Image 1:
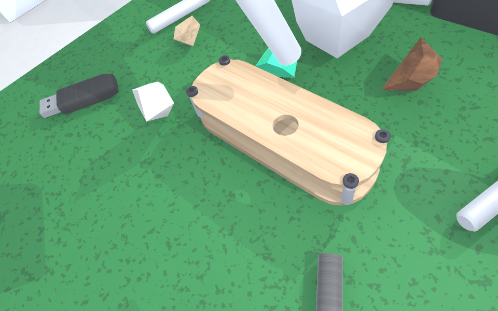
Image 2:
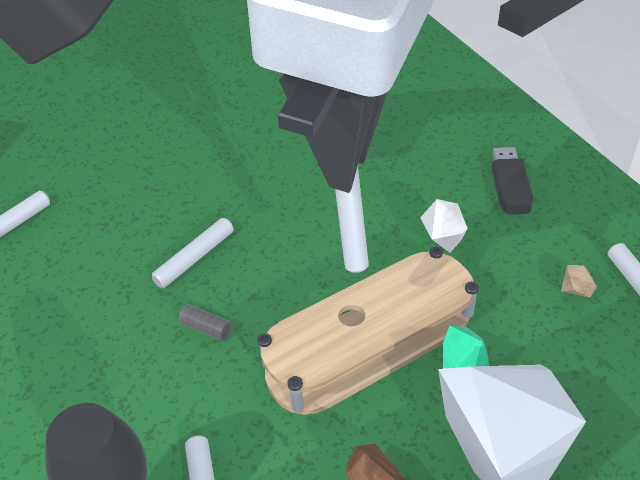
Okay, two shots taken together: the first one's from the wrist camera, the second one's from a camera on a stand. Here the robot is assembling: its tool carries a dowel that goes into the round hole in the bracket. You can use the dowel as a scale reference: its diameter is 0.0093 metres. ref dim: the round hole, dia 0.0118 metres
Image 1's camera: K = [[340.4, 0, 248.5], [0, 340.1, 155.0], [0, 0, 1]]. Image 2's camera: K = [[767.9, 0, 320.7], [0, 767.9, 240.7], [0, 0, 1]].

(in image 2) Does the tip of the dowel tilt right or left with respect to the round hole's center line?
Right
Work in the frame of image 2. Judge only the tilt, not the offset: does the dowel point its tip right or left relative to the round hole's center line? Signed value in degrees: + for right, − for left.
5
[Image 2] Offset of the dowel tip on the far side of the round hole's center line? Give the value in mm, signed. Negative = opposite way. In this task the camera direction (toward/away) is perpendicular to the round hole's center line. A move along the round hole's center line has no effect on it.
-5
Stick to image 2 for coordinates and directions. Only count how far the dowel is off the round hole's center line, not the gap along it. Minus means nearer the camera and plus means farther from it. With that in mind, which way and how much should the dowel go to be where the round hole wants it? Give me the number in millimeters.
+5 mm
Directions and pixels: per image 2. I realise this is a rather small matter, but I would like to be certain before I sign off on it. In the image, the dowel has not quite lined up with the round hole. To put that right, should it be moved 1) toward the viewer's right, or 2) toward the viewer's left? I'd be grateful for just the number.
2
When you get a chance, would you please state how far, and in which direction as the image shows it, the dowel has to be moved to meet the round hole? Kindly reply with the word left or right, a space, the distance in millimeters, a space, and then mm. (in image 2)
left 3 mm
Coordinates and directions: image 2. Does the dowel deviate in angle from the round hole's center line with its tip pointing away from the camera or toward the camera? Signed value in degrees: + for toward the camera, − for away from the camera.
21
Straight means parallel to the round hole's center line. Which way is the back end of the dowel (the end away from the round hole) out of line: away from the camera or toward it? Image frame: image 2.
Away from the camera
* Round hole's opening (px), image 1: (285, 125)
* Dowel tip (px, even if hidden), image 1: (290, 55)
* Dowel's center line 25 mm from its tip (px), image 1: (262, 11)
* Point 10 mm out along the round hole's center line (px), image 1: (283, 111)
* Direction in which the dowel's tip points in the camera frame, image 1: [0.44, 0.30, 0.85]
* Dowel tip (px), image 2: (357, 268)
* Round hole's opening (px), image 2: (351, 315)
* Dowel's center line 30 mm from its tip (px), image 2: (348, 197)
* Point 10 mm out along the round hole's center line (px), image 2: (351, 300)
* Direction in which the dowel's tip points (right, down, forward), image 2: [0.12, 0.90, 0.43]
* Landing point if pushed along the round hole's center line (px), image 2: (357, 325)
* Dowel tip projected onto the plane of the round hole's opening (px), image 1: (294, 116)
